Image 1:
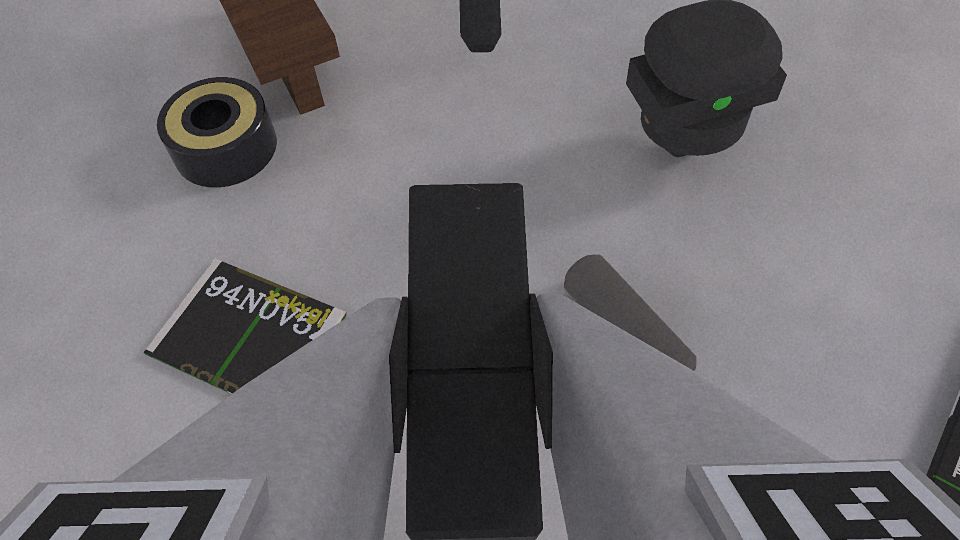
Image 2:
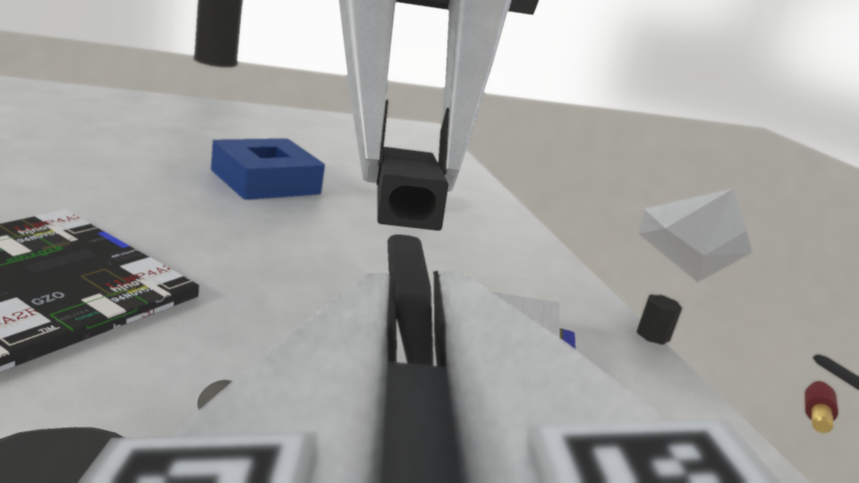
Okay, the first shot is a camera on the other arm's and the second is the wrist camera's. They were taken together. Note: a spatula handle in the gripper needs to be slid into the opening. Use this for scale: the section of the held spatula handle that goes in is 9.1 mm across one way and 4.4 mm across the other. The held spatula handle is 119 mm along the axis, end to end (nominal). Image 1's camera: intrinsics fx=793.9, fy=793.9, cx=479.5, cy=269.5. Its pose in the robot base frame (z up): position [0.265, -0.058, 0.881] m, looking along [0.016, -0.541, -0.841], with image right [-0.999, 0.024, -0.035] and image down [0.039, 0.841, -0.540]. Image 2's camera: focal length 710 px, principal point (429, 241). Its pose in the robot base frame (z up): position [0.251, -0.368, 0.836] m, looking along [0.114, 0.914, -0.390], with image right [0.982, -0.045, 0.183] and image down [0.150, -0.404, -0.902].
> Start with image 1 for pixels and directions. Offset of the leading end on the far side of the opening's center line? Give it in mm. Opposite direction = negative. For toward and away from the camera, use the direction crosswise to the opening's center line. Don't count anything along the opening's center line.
1.7

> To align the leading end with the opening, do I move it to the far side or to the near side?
near side

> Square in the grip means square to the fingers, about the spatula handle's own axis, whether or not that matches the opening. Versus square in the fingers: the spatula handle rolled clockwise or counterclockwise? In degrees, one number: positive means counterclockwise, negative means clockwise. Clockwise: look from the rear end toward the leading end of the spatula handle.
-9
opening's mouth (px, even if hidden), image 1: (466, 204)
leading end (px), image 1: (481, 48)
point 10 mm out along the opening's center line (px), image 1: (465, 161)
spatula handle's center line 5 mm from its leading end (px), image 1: (480, 30)
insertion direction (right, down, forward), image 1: [0.03, 0.91, -0.41]
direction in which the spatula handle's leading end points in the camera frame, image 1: [0.03, 0.91, -0.41]
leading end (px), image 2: (403, 239)
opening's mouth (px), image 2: (412, 203)
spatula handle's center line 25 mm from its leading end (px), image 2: (407, 267)
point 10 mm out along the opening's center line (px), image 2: (414, 210)
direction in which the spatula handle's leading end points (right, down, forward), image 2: [-0.07, -0.27, 0.96]
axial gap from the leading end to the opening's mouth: 39.9 mm
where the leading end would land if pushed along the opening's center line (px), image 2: (399, 206)
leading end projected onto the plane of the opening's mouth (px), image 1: (487, 208)
